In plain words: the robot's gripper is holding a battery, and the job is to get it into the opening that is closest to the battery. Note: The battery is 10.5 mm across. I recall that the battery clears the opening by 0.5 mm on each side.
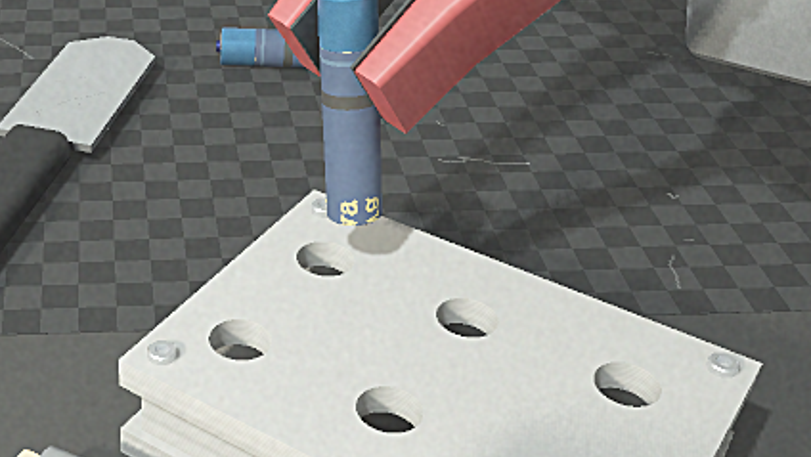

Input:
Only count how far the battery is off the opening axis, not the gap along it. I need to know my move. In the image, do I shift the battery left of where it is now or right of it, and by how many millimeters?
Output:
Left of it, 4.6 mm
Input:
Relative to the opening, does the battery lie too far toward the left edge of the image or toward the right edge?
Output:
It lies too far toward the right edge.
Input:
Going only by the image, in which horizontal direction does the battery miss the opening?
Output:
Rightward
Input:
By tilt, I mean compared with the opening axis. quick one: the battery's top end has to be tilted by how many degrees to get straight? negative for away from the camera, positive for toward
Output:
+7.5°
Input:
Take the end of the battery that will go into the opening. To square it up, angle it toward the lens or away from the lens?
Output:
Away from the lens
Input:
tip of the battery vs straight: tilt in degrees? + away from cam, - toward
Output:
-7.5°
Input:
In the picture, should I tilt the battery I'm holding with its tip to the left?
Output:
Yes
